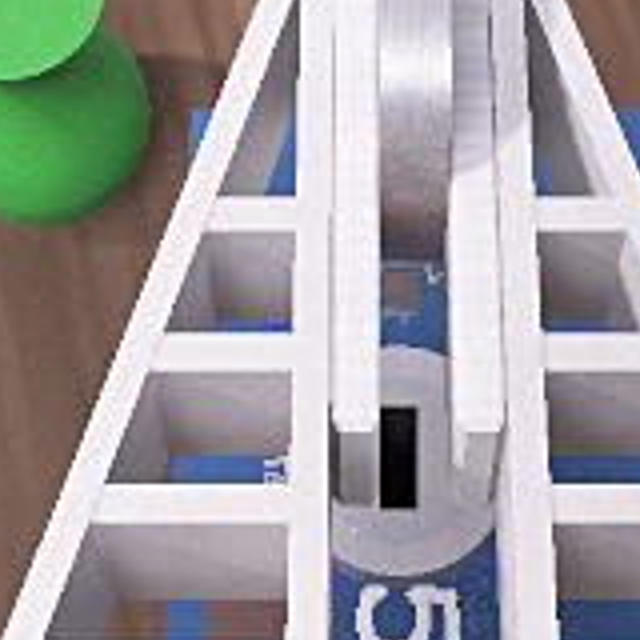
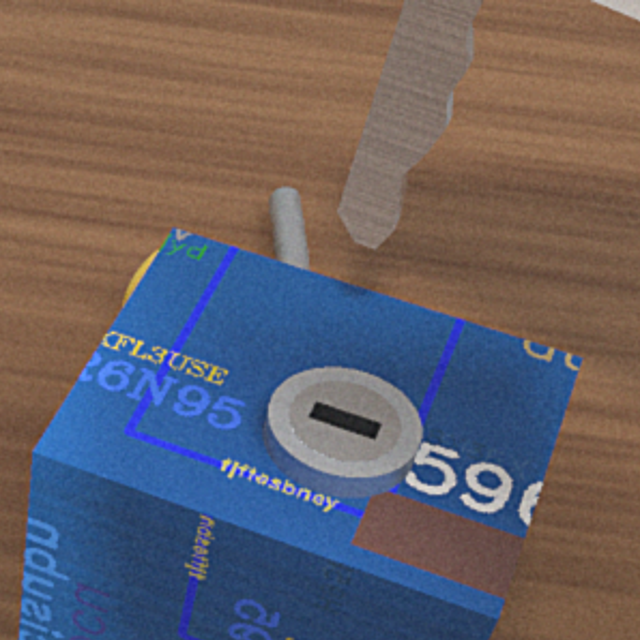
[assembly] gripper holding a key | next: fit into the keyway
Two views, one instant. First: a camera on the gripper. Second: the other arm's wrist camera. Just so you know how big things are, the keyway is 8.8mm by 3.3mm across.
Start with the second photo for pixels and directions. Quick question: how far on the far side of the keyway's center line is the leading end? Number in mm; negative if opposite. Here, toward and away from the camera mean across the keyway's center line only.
0.1
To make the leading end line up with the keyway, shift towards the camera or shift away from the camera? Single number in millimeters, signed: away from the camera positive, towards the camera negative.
-0.1
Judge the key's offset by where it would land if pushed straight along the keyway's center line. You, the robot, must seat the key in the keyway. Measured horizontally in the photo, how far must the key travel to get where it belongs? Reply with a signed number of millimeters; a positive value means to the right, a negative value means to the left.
+3.5 mm
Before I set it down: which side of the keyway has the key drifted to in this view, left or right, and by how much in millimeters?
Left, 3.5 millimeters
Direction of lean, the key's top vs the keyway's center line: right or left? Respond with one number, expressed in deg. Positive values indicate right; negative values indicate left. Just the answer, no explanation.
2.6
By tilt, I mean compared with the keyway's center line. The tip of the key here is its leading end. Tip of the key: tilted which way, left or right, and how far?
2.6° to the left
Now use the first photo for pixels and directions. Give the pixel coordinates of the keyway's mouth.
(398, 457)
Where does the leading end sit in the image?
(399, 298)
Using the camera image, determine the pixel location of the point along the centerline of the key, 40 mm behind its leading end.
(408, 76)
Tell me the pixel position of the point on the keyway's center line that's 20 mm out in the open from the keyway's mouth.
(401, 377)
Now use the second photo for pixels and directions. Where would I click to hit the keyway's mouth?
(345, 420)
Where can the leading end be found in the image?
(368, 238)
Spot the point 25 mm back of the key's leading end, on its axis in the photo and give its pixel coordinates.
(437, 38)
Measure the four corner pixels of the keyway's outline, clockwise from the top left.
(315, 401), (382, 423), (375, 440), (307, 417)
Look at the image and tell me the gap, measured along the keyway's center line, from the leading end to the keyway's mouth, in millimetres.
27.4 mm
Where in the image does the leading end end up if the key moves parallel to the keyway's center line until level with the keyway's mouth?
(318, 412)
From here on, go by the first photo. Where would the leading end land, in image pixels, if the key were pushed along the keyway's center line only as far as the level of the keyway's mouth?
(395, 416)
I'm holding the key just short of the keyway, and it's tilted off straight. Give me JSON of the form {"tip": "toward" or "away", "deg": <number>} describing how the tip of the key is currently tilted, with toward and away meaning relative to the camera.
{"tip": "away", "deg": 2.6}
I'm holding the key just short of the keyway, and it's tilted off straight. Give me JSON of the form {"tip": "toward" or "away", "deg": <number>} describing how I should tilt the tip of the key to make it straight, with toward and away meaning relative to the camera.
{"tip": "toward", "deg": 2.6}
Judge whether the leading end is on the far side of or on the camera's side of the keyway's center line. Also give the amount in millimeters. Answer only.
Far side, 3.5 mm
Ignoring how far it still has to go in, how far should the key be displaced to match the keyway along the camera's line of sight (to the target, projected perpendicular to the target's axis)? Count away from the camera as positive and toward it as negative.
-3.5 mm
